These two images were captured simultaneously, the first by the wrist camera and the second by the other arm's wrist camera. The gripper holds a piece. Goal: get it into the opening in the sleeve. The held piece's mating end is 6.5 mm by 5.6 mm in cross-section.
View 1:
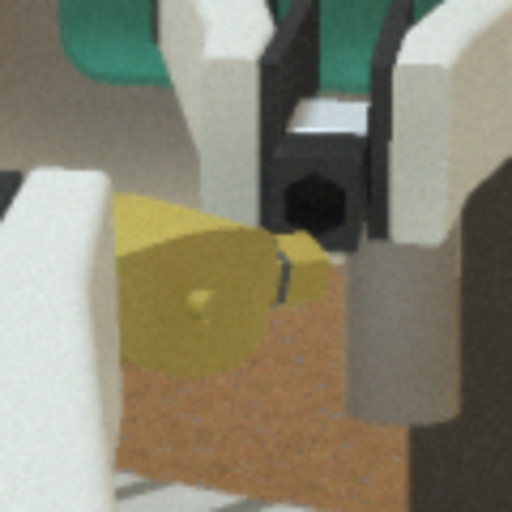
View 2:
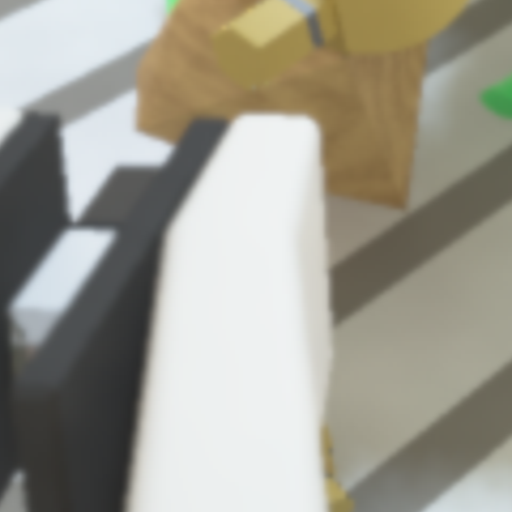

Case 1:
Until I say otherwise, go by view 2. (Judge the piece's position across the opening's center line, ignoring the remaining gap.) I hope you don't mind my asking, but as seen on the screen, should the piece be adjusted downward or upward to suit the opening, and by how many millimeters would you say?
Downward, 3 mm
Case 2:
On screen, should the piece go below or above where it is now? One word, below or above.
below
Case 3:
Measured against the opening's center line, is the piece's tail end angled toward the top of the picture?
yes
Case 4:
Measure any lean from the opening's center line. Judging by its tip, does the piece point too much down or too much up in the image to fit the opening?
down
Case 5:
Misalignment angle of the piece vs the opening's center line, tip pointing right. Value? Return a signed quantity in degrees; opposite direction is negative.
-30
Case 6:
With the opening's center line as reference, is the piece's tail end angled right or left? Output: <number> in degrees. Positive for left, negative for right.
-30
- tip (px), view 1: (302, 270)
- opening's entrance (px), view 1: (315, 205)
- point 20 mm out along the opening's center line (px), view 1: (291, 272)
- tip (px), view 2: (238, 59)
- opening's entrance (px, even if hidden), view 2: (178, 225)
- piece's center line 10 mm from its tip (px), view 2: (318, 4)
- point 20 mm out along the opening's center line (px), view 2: (243, 121)
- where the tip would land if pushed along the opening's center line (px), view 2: (150, 191)
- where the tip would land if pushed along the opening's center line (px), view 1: (333, 180)
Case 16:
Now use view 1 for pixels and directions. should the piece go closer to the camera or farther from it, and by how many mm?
farther from the camera, 3 mm
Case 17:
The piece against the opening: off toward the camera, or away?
toward the camera
